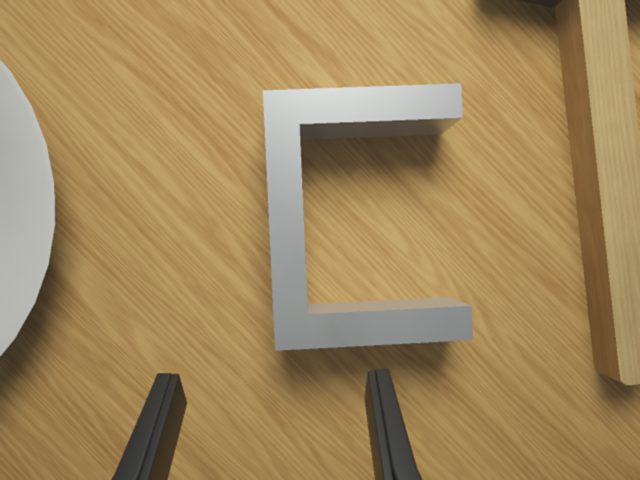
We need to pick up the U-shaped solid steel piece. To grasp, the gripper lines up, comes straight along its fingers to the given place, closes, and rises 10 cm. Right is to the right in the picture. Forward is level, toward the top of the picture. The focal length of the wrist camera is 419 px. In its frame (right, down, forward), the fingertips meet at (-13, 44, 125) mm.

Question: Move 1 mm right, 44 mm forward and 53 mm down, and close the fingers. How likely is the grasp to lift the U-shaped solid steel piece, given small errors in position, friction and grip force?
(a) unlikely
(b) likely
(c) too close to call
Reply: c

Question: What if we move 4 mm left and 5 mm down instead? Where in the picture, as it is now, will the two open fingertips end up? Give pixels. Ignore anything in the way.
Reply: (175, 382) and (350, 378)

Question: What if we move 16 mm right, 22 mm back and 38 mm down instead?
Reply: (253, 410) and (391, 407)

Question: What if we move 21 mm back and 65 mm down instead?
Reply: (226, 383) and (345, 381)

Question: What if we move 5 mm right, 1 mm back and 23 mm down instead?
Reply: (216, 367) and (369, 364)

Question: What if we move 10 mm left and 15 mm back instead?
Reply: (149, 439) and (332, 434)

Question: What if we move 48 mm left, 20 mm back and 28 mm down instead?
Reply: (71, 417) and (222, 414)

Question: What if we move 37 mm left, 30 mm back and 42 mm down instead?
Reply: (121, 428) and (259, 425)
